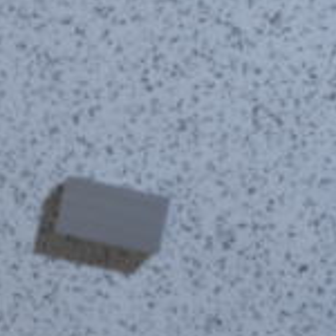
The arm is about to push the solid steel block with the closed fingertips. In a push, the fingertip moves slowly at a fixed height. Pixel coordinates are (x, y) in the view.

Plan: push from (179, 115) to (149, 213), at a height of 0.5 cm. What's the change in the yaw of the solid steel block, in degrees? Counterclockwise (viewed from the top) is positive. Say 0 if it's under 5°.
-35
